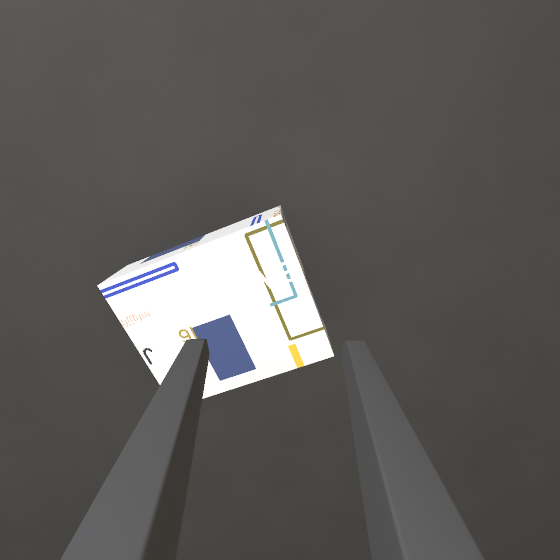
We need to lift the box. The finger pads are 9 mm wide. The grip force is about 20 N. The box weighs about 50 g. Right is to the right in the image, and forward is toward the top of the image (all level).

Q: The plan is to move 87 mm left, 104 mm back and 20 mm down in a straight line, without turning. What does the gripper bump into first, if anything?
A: Nothing
